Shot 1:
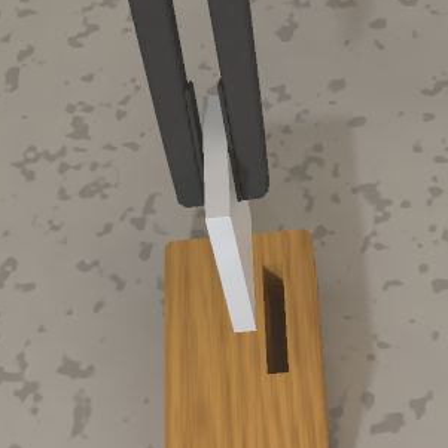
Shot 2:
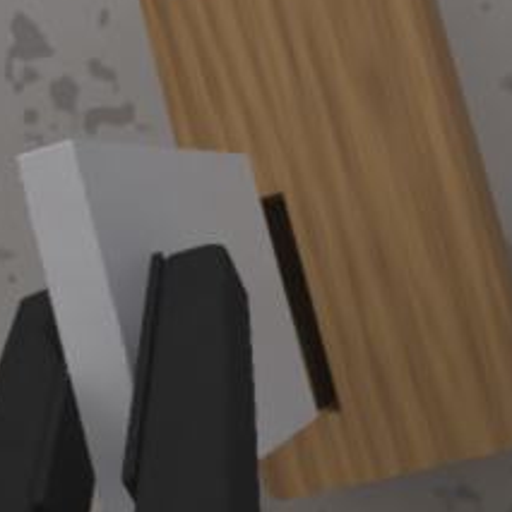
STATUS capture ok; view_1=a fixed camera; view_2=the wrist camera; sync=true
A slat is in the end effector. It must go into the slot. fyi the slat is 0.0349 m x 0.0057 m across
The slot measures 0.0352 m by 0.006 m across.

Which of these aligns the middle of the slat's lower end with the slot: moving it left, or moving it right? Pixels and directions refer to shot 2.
Left

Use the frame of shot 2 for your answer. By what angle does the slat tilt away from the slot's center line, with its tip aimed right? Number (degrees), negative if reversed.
0

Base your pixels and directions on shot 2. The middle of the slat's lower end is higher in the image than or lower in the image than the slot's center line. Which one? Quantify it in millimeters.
5.2 mm higher

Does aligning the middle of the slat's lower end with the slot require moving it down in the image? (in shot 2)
Yes

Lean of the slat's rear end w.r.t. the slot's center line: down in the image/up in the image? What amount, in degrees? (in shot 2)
0 degrees
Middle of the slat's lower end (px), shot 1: (242, 273)
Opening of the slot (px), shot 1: (275, 317)
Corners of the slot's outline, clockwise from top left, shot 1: (262, 264), (282, 263), (288, 372), (267, 374)
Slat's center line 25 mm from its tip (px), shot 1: (231, 224)
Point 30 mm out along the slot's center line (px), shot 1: (264, 265)
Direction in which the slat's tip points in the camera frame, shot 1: [0.06, 0.58, 0.82]
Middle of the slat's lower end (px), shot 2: (262, 288)
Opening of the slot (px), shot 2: (293, 305)
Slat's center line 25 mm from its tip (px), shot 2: (201, 306)
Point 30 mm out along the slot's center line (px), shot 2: (238, 325)
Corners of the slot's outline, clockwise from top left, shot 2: (247, 201), (282, 191), (341, 412), (305, 421)
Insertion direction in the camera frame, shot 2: [0.25, 0.06, 0.97]
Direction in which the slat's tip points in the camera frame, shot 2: [0.25, 0.06, 0.97]
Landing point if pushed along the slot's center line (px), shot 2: (320, 272)
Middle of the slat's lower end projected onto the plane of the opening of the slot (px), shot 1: (256, 331)
